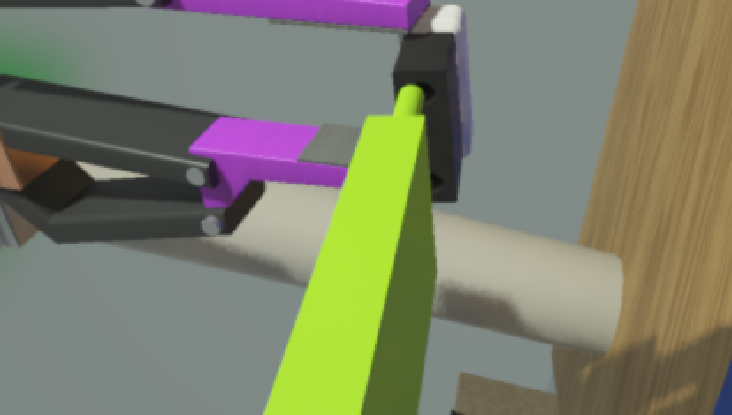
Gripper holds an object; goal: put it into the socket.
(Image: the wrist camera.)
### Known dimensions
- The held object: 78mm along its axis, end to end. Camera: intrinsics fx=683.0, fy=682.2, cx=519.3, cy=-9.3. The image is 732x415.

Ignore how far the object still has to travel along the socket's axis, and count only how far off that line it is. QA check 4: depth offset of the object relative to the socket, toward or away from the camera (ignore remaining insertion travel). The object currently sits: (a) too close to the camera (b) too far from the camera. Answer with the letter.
a
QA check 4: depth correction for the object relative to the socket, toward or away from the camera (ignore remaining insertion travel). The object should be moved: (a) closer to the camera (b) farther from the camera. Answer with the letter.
b
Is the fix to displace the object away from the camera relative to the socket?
Yes
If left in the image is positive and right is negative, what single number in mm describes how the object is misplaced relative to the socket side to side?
+1.5 mm
